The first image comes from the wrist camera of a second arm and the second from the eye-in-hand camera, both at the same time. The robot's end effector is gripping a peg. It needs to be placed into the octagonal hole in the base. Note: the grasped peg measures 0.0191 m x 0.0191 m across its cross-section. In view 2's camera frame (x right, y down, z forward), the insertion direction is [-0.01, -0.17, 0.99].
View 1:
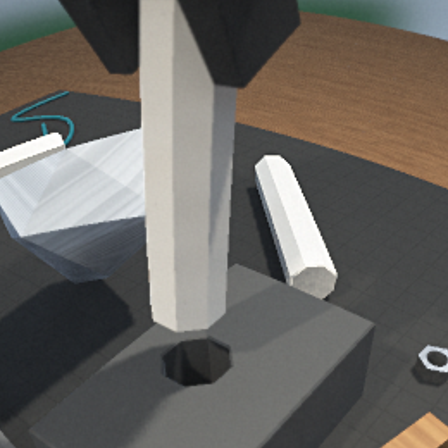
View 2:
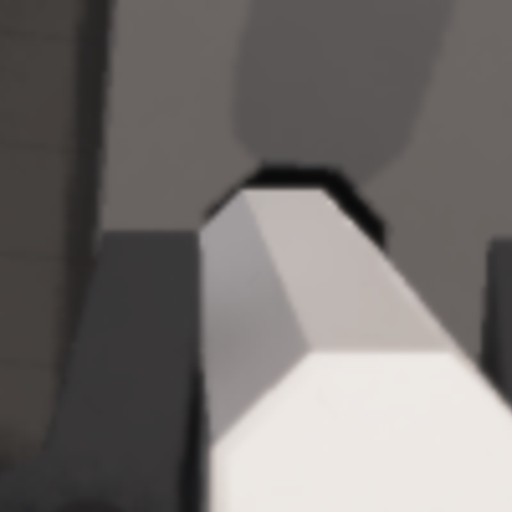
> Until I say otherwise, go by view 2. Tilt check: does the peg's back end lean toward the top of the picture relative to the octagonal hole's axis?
yes

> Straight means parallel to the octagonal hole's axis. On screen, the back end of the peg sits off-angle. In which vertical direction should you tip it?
Down

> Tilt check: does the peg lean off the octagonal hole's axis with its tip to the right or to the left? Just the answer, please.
left
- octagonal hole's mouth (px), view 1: (196, 359)
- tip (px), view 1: (187, 309)
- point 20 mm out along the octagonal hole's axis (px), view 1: (190, 305)
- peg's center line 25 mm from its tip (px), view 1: (186, 230)
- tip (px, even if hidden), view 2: (279, 281)
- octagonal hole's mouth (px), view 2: (293, 256)
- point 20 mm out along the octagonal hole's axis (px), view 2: (292, 285)
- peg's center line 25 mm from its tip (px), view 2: (293, 314)
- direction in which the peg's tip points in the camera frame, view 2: [-0.07, -0.13, 0.99]
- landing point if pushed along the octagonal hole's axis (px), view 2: (281, 255)
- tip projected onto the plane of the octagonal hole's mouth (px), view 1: (193, 357)
